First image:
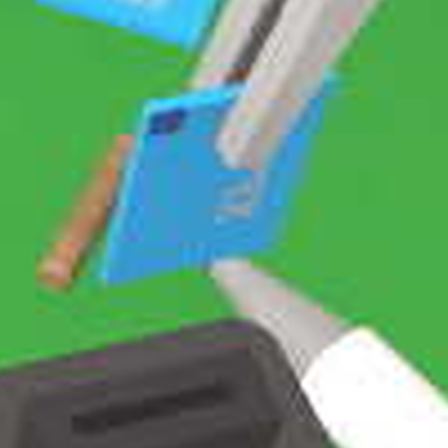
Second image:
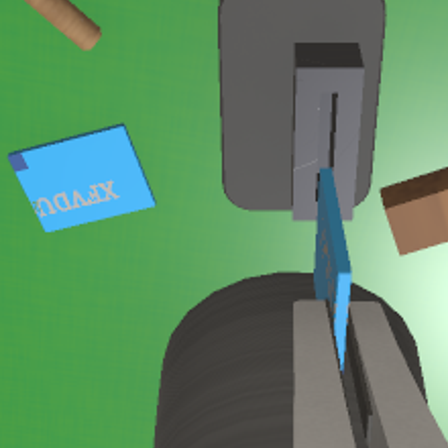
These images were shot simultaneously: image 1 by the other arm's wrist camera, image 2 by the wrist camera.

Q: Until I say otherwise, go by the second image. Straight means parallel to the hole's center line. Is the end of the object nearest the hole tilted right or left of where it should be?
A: left
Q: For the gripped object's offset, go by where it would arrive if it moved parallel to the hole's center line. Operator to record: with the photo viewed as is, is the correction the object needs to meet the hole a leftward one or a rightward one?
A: Rightward
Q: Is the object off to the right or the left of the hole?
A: It's off to the left.
